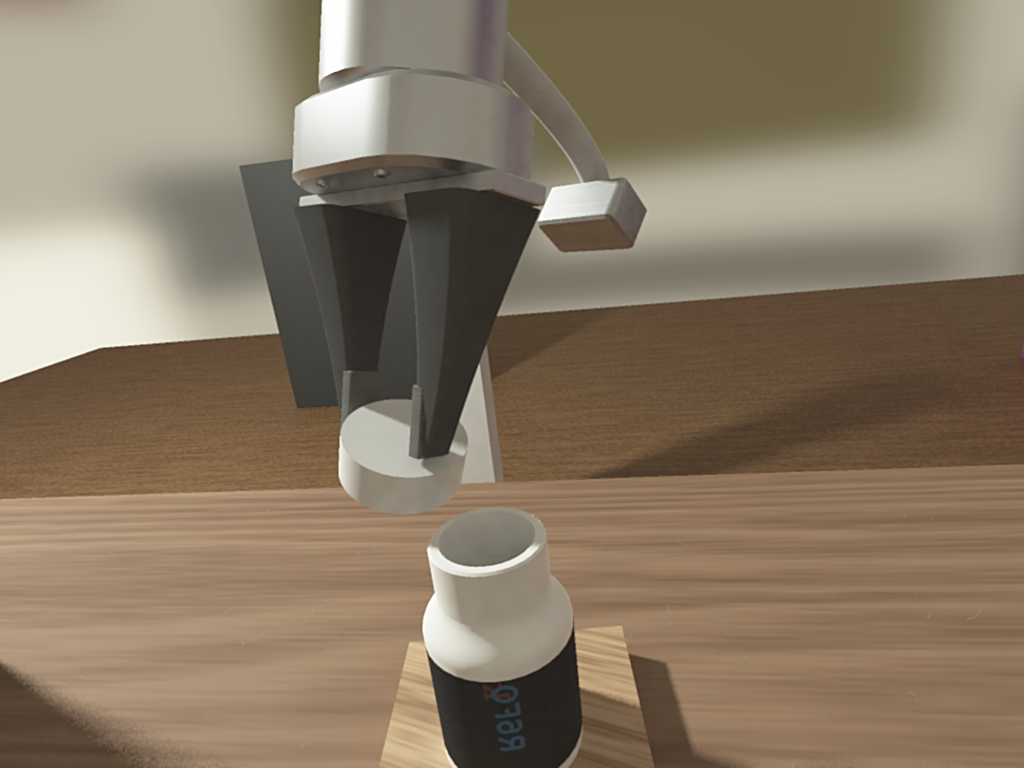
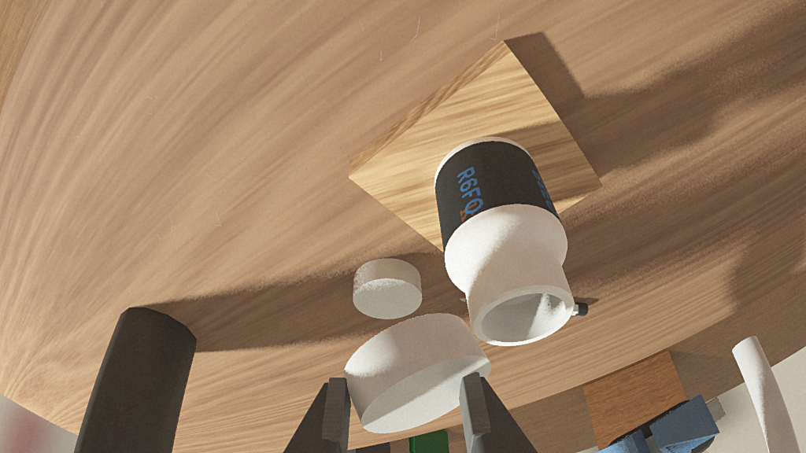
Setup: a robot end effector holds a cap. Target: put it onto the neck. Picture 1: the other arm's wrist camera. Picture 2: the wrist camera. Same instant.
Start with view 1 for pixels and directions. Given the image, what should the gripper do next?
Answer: Swing the cap's rear end 14° left and 16° away from the camera, pivoting on its leading end. Shift the cap 25.3 mm right and 35.0 mm toward the camera. Then push it straight on.
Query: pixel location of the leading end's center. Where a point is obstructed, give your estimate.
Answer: [401, 471]
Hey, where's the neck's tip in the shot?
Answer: [486, 537]
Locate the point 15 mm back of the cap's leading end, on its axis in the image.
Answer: [405, 439]
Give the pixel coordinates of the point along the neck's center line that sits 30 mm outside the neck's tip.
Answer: [475, 454]
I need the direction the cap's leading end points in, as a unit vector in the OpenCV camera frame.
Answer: [-0.18, 0.84, 0.52]
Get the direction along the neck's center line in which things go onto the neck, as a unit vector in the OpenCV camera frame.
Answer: [0.11, 0.94, 0.32]
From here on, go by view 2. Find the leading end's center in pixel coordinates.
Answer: [407, 356]
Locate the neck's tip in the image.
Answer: [524, 320]
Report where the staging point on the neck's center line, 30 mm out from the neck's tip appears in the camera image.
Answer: [541, 394]
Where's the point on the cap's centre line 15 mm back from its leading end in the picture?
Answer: [426, 393]
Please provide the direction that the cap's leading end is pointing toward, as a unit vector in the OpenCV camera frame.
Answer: [-0.39, -0.62, 0.68]
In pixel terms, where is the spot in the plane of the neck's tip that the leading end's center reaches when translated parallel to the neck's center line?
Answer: [405, 325]
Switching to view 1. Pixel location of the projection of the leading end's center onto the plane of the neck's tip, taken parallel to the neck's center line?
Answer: [407, 500]
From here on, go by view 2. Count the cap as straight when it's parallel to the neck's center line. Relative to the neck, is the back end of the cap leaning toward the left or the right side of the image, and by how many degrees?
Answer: Toward the right side, 21 degrees
